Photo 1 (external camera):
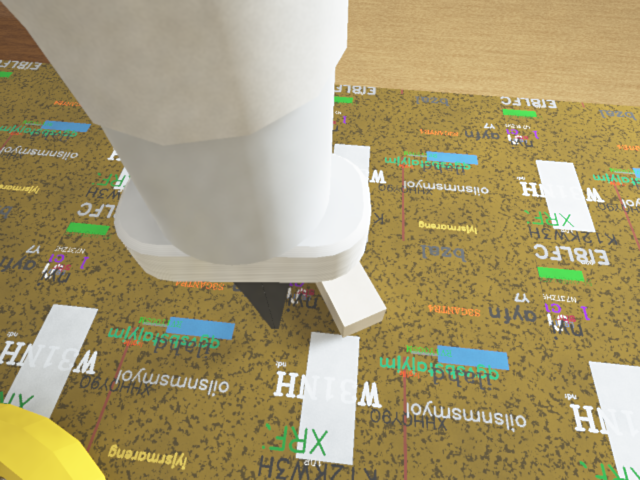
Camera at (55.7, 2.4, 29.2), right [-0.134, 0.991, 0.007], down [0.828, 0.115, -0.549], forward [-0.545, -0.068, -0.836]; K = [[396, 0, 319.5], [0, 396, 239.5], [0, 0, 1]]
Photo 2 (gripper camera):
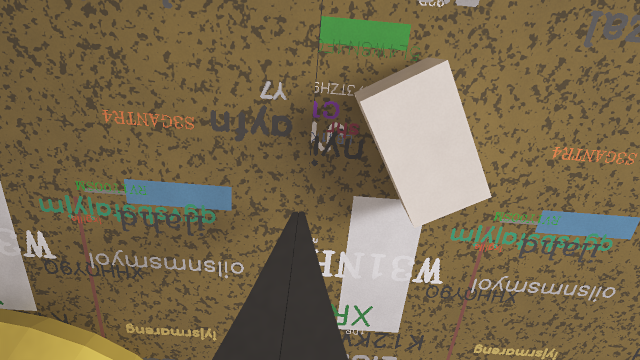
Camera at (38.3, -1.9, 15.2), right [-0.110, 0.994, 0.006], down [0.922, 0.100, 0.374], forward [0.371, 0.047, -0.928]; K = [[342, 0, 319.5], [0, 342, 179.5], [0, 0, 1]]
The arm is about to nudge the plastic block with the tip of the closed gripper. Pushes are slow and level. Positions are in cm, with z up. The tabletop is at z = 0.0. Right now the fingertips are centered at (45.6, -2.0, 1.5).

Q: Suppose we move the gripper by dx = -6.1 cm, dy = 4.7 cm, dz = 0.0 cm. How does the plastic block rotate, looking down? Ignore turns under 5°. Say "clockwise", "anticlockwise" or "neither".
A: clockwise

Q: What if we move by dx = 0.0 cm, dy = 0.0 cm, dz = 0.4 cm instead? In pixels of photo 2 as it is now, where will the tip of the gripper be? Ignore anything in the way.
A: (298, 219)

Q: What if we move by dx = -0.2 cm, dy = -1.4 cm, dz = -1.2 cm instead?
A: (270, 197)
